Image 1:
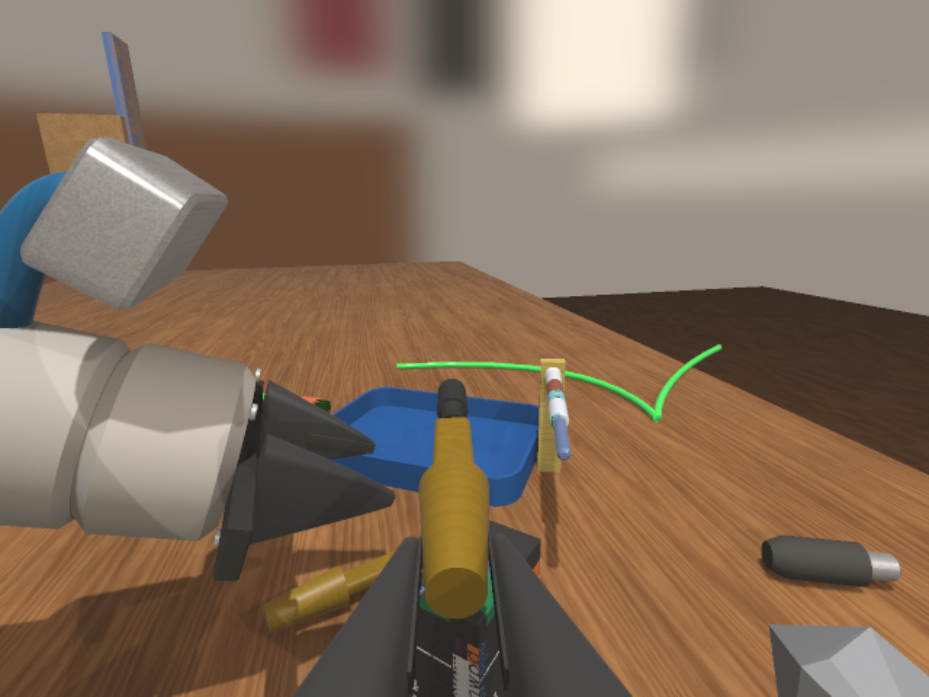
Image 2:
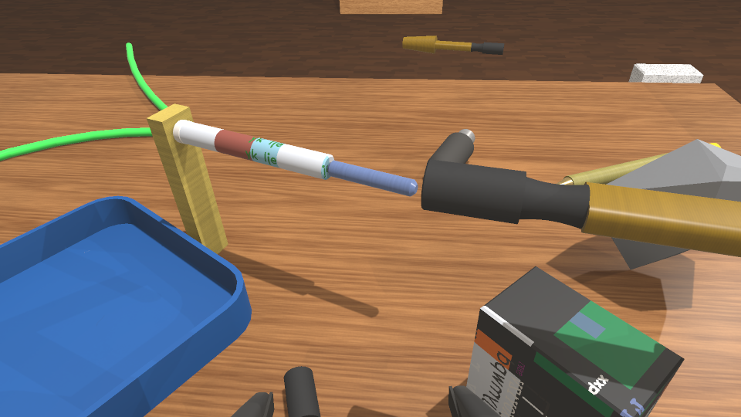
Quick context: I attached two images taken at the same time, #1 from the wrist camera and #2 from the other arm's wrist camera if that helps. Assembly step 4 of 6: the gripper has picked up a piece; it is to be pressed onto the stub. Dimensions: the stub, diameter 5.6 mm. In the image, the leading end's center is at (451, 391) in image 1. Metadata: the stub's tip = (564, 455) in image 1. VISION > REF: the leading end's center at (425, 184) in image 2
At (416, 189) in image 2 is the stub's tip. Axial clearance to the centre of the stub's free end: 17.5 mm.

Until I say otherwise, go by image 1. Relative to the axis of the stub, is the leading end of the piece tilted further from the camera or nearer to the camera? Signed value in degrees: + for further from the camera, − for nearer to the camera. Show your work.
Leading end at (451, 391)
50 mm back along its center line: (453, 461)
If it were straight, that would be at (421, 461)
The difference has a component of 2.0 px nearer to the camera
At about 3.45 px/mm, that's 2.0 / 3.45 = 0.6 mm
Its rear end leans asin(0.6 / 50) = 1° that way, so its leading end points further from the camera
So: 1

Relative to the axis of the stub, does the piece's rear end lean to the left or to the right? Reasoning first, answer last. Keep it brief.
Leading end at (451, 391)
50 mm back along its center line: (453, 461)
If it were straight, that would be at (421, 461)
The difference has a component of 31.5 px to the right
At about 3.83 px/mm, that's 31.5 / 3.83 = 8.2 mm
Its rear end leans asin(8.2 / 50) = 9° that way, so its leading end points to the left
So: Right

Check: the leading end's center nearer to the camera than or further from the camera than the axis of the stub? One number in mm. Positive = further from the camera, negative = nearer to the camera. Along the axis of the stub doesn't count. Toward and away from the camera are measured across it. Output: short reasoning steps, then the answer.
Image 1: leading end at (451, 391), stub at (564, 455)
Image 2: leading end at (425, 184), stub at (416, 189)
Let g be the gap along the axis, d the offset away from image 1's camera, and s the offset to the right in image 1
s ≈ -44.2 mm
In image 1 it looks -25.9 mm out along the axis: 0.48 g + 0.85 d + 0.2 s = -25.9
In image 2 it looks 1.6 mm out along the axis: 0.96 g + 0.15 d + 0.24 s = 1.6
Solving: g = 17.4 mm, d = -29.9 mm
So: -29.9

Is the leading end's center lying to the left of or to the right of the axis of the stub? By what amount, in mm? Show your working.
Leading end at (451, 391), stub at (564, 455)
Gap along the axis ≈ 17.5 mm
Pushed straight on, it lands at (458, 375)
Its miss has a component of 112.0 px to the left
Scale that way ≈ 2.53 px/mm
Offset = 112.0 / 2.53 = 44.3 mm
So: 44.3 mm left
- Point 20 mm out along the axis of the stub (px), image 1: (567, 482)
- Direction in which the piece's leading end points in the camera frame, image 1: [-0.03, -0.27, 0.96]
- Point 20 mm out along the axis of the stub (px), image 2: (477, 204)
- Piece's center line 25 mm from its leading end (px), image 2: (559, 203)
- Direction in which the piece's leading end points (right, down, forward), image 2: [-0.96, -0.15, 0.24]
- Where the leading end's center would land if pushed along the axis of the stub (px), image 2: (348, 165)

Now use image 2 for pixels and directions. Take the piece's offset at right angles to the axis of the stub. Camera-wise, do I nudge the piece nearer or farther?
farther

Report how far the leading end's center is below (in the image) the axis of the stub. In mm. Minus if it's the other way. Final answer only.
-1.6

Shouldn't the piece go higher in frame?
No

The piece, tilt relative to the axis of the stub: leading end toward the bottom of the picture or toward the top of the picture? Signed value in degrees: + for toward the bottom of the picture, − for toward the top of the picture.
6
